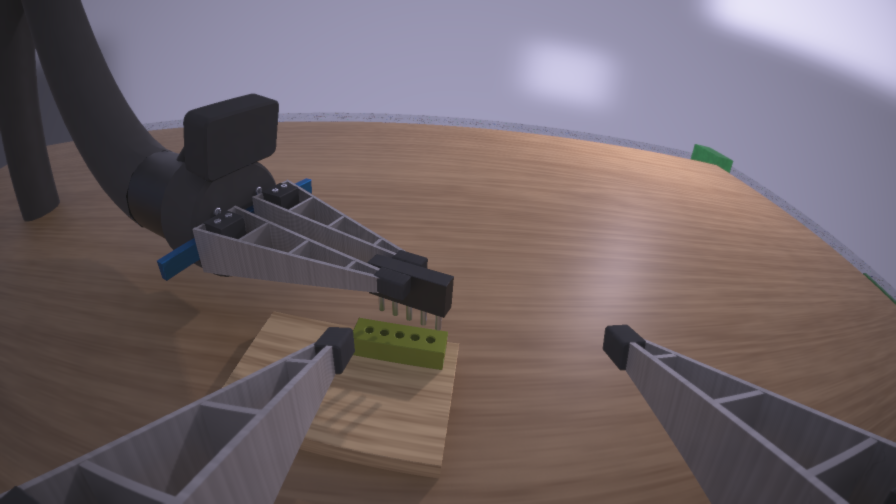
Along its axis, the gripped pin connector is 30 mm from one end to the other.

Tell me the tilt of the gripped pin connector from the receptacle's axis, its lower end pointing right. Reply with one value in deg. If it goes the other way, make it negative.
1
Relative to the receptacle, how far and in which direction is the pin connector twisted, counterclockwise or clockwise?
It's twisted 16° clockwise.
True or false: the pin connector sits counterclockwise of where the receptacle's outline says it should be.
False.
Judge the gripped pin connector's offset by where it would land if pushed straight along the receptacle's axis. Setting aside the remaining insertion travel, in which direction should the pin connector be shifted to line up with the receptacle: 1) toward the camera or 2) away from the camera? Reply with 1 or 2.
1
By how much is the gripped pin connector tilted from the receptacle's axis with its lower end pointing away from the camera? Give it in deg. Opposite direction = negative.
0
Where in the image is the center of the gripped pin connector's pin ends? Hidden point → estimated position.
[409, 318]
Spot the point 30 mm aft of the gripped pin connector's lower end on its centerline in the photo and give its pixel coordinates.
[409, 269]
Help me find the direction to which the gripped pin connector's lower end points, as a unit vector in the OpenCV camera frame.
[-0.07, 0.85, 0.53]
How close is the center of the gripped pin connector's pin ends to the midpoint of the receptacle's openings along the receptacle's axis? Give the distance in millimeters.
7.2 mm
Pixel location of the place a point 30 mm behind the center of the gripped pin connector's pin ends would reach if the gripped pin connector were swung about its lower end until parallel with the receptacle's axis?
[410, 269]
